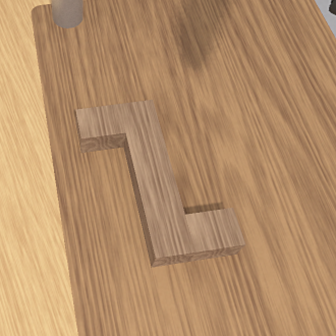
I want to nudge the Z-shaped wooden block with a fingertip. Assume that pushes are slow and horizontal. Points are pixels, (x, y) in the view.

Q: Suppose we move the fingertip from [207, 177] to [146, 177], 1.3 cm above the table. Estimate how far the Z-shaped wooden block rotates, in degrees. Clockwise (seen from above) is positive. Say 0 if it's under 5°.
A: 0
